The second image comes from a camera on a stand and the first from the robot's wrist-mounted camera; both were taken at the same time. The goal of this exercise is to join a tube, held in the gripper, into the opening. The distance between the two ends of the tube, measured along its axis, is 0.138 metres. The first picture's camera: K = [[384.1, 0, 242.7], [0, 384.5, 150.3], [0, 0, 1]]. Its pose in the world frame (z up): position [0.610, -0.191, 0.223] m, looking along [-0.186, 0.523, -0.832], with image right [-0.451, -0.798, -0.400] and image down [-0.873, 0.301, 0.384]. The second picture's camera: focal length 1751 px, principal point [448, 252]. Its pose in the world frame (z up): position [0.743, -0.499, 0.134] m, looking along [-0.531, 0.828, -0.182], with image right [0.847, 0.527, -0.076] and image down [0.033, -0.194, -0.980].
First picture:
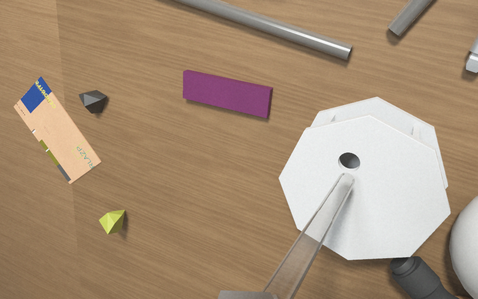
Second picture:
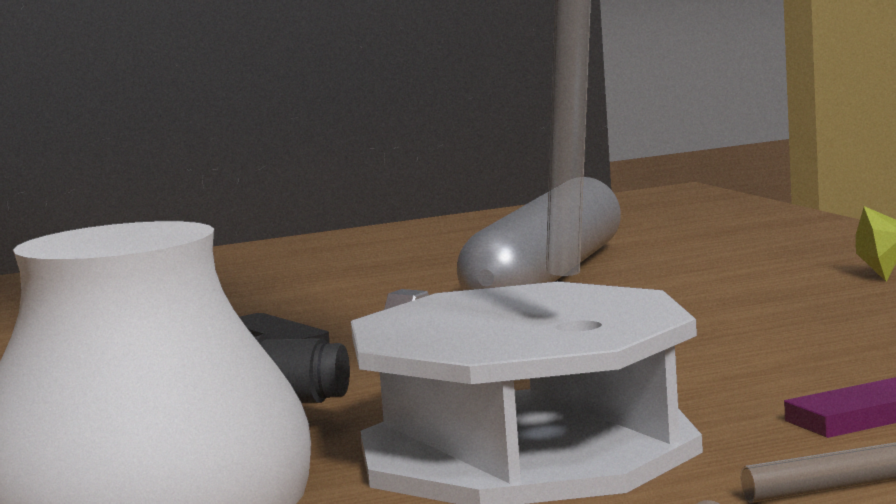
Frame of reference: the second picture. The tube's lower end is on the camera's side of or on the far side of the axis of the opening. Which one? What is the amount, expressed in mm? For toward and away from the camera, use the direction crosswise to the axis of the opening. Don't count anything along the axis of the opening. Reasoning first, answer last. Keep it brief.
The second picture: tip at [562, 270], opening at [578, 326]
The first picture: tip at [346, 180], opening at [349, 162]
Let g be the gap along the axis, d the offset away from the second picture's camera, and s the offset to the right in the second picture
s ≈ -3.1 mm
In the second picture it looks 13.8 mm out along the axis: 0.97 g + 0.23 d = 13.8
In the first picture it looks 8.9 mm out along the axis: 0.44 g + 0.85 d - 0.28 s = 8.9
Solving: g = 13.7 mm, d = 2.4 mm
So: 2.4 mm to the far side
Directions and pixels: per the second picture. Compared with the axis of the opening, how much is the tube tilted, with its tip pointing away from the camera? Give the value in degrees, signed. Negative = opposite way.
6
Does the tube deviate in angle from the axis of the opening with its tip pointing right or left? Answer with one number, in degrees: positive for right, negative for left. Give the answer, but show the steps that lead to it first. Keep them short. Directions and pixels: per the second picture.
Tip at [562, 270]
50 mm back along its center line: [570, 70]
If it were straight, that would be at [549, 68]
The difference has a component of 20.4 px right
At about 4.17 px/mm, that's 20.4 / 4.17 = 4.9 mm
Its back end leans asin(4.9 / 50) = 6° that way, so its tip points left
So: -6
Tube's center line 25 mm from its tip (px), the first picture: [335, 198]
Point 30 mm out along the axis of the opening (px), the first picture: [337, 189]
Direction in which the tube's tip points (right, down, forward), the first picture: [0.43, -0.25, 0.87]
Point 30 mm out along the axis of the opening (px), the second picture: [571, 206]
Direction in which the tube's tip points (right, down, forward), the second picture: [-0.02, 0.96, 0.28]
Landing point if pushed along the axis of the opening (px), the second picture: [566, 324]
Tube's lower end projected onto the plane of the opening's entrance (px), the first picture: [350, 169]
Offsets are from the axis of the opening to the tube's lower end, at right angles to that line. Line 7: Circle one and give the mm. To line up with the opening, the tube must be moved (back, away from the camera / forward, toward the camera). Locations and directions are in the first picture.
Forward, toward the camera, 3.2 mm
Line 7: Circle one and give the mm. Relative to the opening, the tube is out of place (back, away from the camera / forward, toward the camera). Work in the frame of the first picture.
Back, away from the camera, 3.2 mm
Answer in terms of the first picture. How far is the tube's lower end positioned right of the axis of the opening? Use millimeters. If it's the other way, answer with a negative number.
2.1
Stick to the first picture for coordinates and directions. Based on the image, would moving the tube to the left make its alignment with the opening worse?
No
